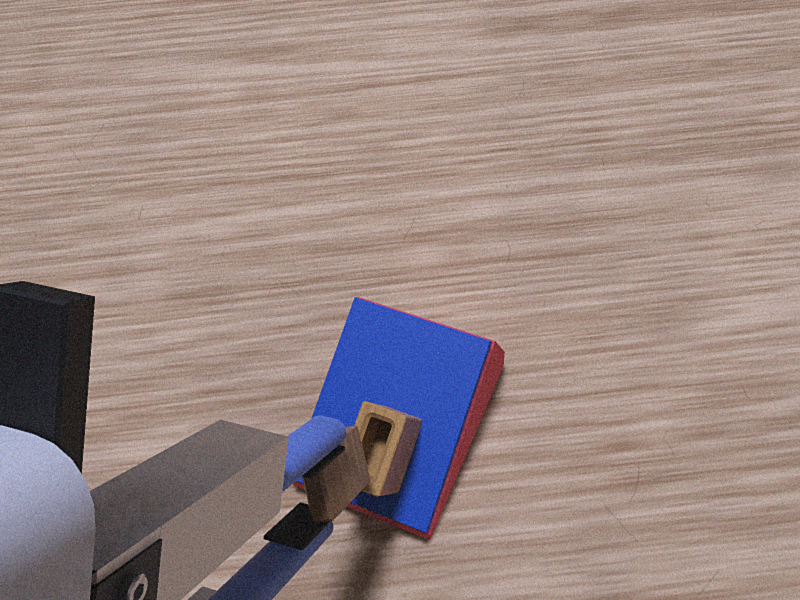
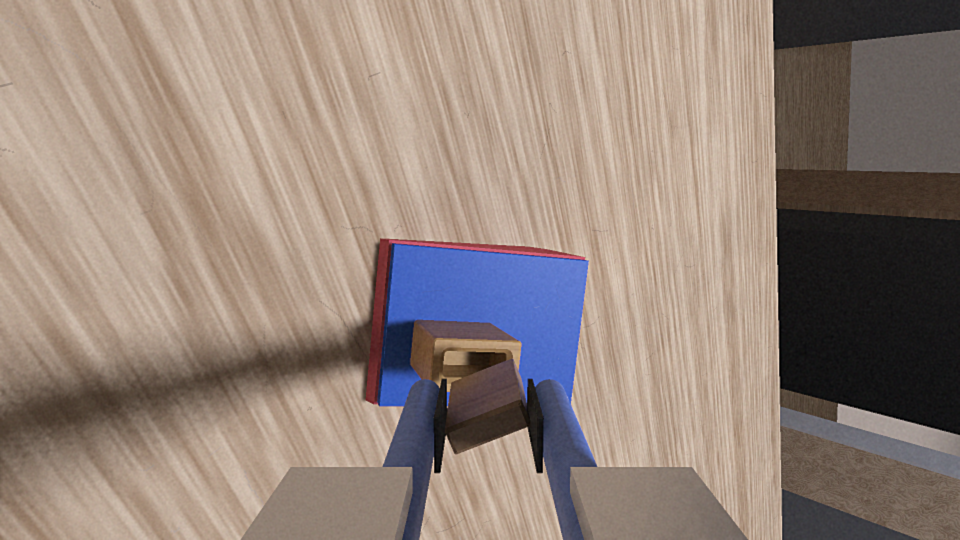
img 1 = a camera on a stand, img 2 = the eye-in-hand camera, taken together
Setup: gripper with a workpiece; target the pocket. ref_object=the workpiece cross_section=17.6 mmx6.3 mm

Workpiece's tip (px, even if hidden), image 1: (355, 453)
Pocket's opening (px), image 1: (370, 448)
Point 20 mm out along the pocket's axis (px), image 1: (352, 447)
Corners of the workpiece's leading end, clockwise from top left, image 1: (341, 428), (357, 426), (369, 479), (353, 481)
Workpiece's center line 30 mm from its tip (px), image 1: (317, 488)
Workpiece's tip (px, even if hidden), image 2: (486, 380)
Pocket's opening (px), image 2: (476, 366)
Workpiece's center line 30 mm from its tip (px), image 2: (487, 425)
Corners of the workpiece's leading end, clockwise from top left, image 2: (453, 382), (511, 359), (519, 377), (460, 400)
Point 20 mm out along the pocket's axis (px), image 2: (500, 388)
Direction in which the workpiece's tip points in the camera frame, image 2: [0.00, -0.13, 0.99]
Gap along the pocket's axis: 14.1 mm
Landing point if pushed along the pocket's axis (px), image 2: (470, 365)
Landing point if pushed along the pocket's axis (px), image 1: (367, 453)
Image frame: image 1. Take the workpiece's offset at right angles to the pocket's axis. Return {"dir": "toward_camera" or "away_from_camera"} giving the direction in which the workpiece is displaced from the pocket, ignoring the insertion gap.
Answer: {"dir": "away_from_camera"}
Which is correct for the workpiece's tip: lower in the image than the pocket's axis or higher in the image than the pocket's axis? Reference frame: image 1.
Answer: Lower
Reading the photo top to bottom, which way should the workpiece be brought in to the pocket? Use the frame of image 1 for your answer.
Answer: Toward the top
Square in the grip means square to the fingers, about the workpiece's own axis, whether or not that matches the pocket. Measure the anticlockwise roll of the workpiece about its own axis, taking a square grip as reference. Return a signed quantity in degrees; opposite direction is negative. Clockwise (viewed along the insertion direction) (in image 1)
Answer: 22.0
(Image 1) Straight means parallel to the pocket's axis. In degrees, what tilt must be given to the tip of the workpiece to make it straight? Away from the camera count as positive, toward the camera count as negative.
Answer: +3.8°
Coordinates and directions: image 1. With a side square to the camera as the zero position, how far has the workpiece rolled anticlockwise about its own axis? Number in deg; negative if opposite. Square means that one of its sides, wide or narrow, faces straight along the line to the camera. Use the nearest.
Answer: -31.1
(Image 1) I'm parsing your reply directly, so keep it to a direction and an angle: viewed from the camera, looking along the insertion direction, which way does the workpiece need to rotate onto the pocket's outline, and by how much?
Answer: clockwise 28.5°
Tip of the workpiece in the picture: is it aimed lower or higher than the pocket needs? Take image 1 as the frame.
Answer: higher
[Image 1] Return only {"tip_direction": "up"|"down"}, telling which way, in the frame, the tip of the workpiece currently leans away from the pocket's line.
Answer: {"tip_direction": "up"}
